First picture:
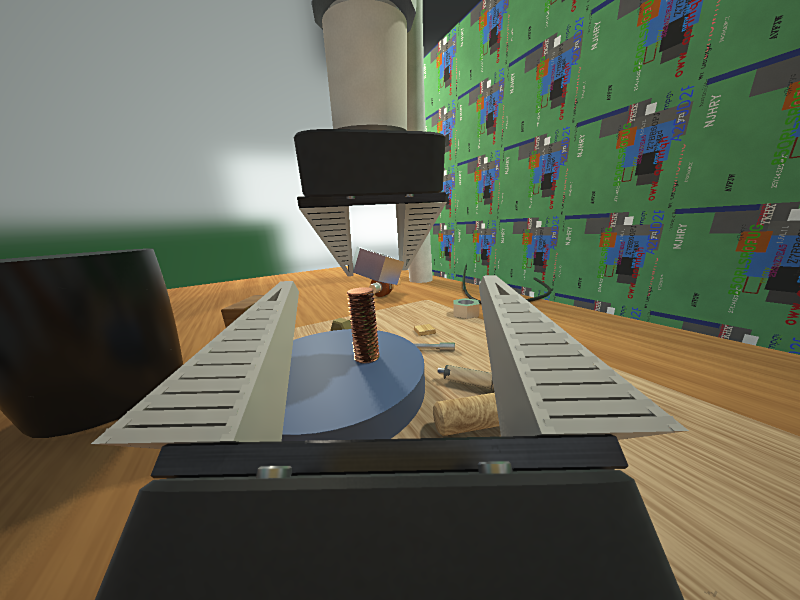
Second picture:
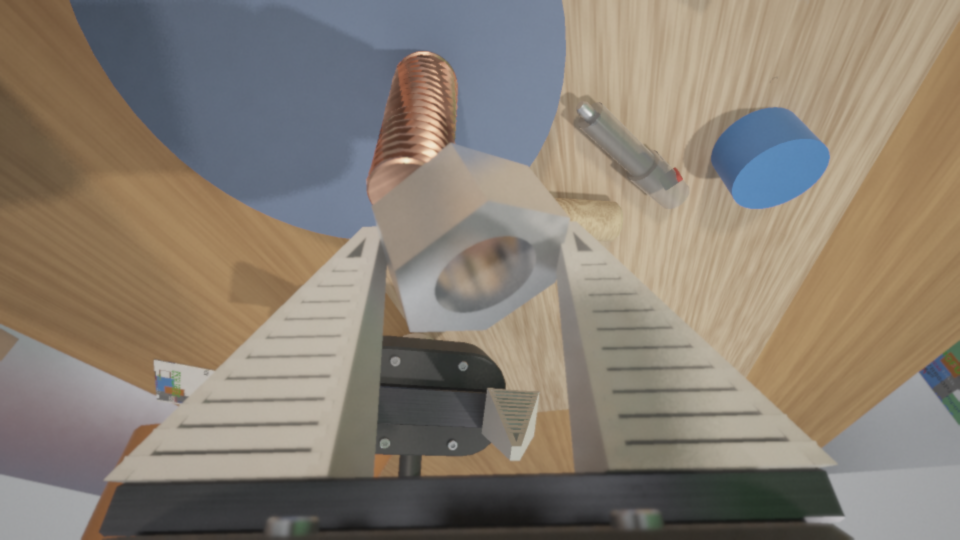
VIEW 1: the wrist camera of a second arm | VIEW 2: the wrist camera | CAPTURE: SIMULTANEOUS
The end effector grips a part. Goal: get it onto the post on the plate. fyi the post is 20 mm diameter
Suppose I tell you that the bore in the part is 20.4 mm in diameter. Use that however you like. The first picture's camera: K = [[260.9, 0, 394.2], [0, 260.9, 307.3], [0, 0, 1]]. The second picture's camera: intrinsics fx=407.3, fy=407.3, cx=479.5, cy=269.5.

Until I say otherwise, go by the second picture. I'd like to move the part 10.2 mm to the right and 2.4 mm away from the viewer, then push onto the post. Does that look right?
No. That move goes the wrong way. Tilt the part's tail end 21° to the left and 4° away from the viewer, pivoting on its leading end. Move the part 10.2 mm to the left and 2.4 mm away from the viewer. Then guide it straight on.
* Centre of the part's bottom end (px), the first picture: [373, 276]
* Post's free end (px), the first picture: [360, 290]
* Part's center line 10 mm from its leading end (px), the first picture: [377, 263]
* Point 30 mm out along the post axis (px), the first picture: [355, 247]
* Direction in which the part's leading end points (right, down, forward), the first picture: [-0.30, 0.93, 0.20]
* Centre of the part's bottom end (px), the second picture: [455, 219]
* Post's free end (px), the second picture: [409, 196]
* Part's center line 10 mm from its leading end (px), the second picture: [472, 251]
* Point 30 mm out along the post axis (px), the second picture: [393, 305]
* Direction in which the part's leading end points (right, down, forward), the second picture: [-0.38, -0.71, 0.59]
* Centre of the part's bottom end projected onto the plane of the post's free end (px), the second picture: [456, 193]
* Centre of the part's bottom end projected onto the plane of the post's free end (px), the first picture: [374, 288]
